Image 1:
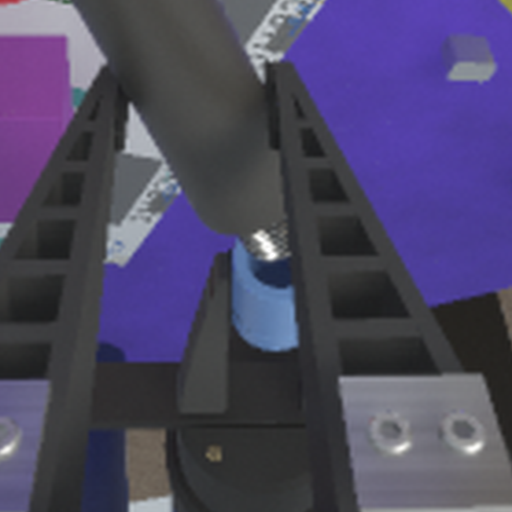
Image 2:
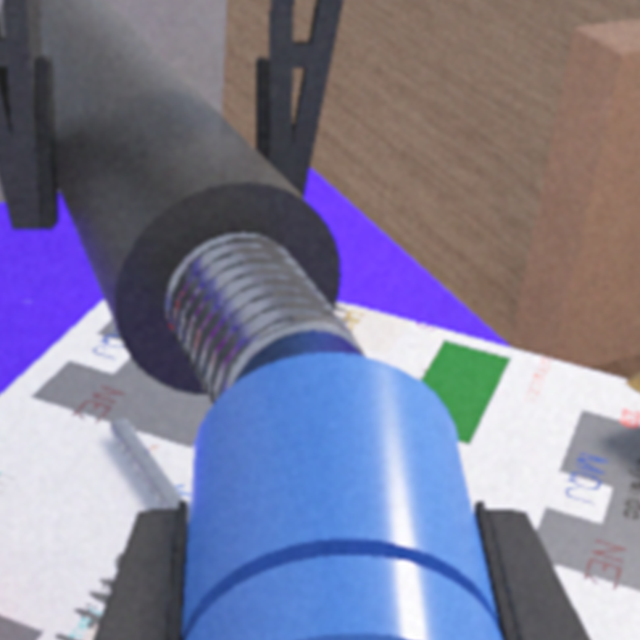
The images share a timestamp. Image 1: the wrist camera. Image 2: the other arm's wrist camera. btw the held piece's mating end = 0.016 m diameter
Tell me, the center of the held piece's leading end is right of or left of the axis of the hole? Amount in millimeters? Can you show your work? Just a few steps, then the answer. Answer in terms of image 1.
Tip at [273, 233], hole at [279, 257]
Gap along the axis ≈ 11.0 mm
Pushed straight in, it lands at [271, 253]
Its miss has a component of 8.5 px left
Scale that way ≈ 4.01 px/mm
Offset = 8.5 / 4.01 = 2.1 mm
Final answer: Left, 2.1 mm
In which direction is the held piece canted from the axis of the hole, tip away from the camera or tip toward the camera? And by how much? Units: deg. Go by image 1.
Toward, 1°
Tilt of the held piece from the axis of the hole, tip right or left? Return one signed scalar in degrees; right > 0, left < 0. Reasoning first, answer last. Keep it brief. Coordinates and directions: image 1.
Tip at [273, 233]
50 mm back along its center line: [206, 110]
If it were straight, that would be at [286, 113]
The difference has a component of 79.8 px left
At about 5.02 px/mm, that's 79.8 / 5.02 = 15.9 mm
Its rear end leans asin(15.9 / 50) = 19° that way, so its tip points right
Final answer: 19
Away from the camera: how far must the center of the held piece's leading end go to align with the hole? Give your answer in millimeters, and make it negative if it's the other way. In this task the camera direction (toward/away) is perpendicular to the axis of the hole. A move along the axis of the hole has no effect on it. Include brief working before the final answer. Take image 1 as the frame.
Image 1: tip at [273, 233], hole at [279, 257]
Image 2: tip at [299, 395], hole at [325, 459]
Let g be the gap along the axis, d the offset away from image 1's camera, and s the offset to the right in image 1
s ≈ -2.1 mm
In image 1 it looks 5.5 mm out along the axis: 0.45 g + 0.89 d + 0.01 s = 5.5
In image 2 it looks 6.4 mm out along the axis: 0.63 g - 0.77 d + 0.05 s = 6.4
Solving: g = 11.1 mm, d = 0.6 mm
Final answer: -0.6
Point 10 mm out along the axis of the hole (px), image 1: [282, 238]
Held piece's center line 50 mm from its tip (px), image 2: [166, 197]
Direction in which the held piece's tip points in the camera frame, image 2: [0.34, 0.48, -0.81]
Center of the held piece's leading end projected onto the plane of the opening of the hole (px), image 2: [303, 467]
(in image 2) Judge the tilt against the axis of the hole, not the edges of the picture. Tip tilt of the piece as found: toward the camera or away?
As found, the tip is tilted 2° toward the camera.
